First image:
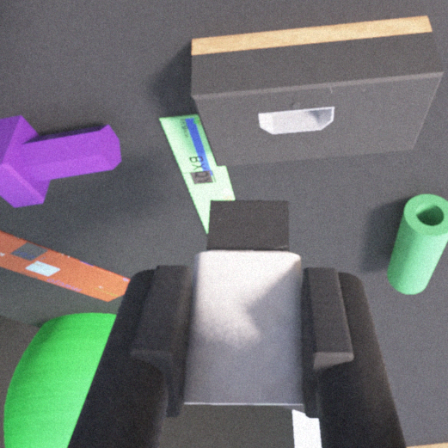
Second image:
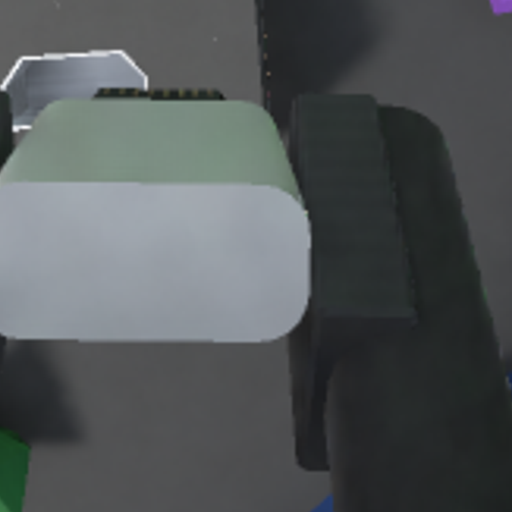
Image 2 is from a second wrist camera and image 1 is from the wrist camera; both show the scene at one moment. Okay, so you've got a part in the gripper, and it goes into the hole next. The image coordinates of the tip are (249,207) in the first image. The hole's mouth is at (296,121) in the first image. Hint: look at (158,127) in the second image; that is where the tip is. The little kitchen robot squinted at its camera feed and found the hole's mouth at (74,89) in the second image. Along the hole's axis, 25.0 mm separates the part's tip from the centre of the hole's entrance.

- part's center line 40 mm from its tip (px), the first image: (244,381)
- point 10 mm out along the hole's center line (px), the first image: (299,152)
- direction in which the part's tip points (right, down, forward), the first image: [0.01, -0.90, 0.44]
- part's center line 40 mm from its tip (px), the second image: (143,242)
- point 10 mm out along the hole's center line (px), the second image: (60,104)
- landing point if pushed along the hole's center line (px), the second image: (176,86)
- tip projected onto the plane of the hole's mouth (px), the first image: (246,124)
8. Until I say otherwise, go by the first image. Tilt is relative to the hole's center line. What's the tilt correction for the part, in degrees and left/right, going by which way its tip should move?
4° left
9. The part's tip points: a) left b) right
b
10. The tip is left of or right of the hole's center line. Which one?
left
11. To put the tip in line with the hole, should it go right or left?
right
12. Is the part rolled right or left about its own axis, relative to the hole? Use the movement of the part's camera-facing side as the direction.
right
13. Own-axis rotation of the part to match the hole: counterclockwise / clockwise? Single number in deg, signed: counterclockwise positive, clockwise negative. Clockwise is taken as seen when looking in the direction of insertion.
5
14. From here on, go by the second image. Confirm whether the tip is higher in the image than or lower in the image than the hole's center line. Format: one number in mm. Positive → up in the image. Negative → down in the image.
0.6
